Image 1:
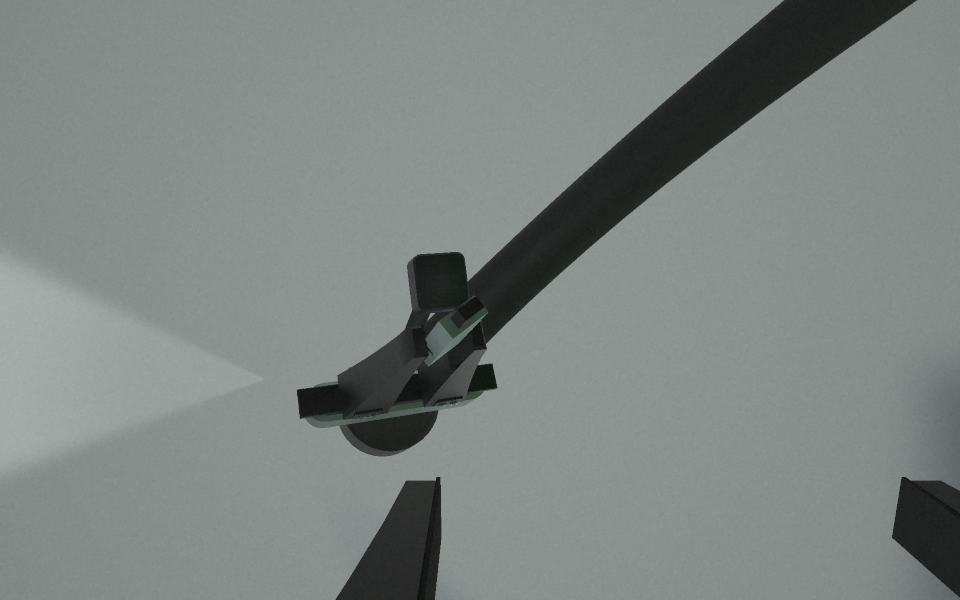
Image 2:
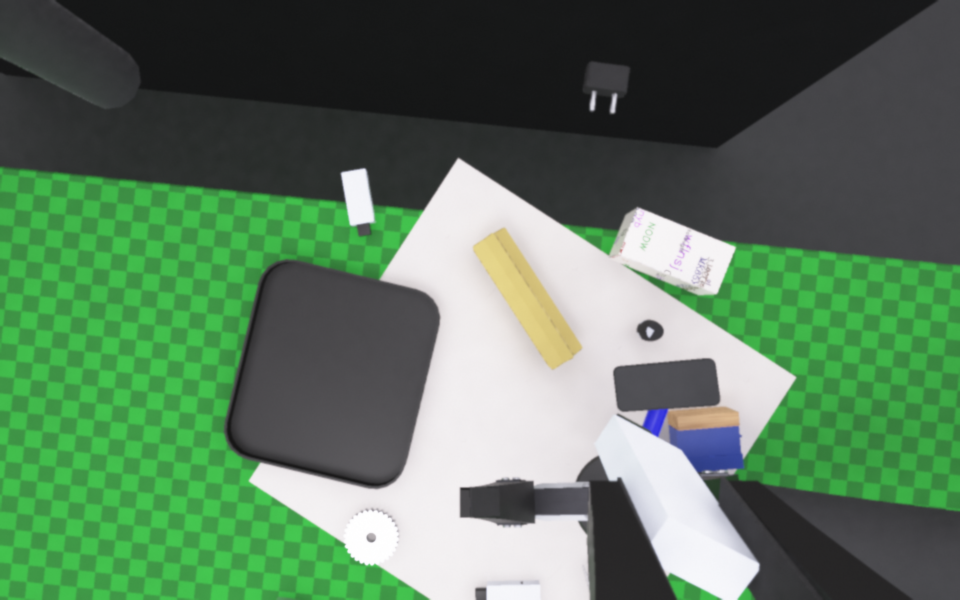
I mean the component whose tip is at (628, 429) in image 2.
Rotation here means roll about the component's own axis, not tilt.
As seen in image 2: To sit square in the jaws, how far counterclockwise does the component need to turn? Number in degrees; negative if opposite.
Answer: +29.2
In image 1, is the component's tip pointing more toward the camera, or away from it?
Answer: Toward
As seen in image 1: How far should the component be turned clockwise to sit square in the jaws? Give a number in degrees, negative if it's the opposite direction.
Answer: +29.2
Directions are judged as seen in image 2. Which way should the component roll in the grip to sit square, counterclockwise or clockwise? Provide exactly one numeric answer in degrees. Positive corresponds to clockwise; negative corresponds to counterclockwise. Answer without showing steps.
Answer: -29.2
